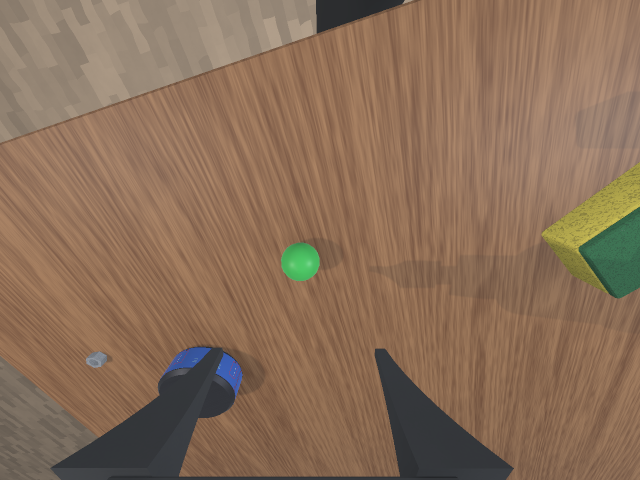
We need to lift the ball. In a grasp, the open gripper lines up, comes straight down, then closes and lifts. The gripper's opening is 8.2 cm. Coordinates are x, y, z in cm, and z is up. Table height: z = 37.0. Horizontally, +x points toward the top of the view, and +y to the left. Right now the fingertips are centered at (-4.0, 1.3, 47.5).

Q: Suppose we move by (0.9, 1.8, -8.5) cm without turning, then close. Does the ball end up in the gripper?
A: Yes.
